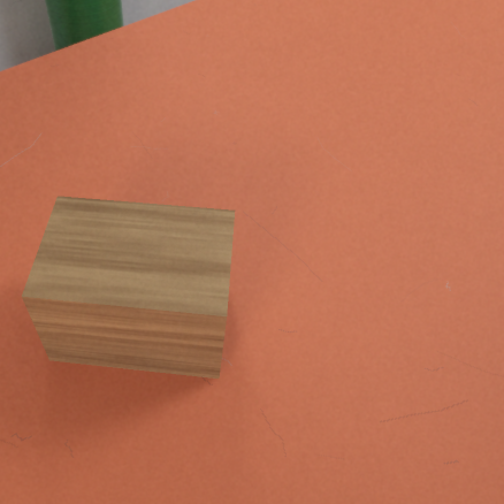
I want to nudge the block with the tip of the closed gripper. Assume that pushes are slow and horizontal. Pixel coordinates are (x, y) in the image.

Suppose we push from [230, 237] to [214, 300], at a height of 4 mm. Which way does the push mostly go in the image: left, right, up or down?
down

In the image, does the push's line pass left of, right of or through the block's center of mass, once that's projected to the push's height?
Right of it

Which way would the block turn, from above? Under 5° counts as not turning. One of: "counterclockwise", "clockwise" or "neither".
clockwise
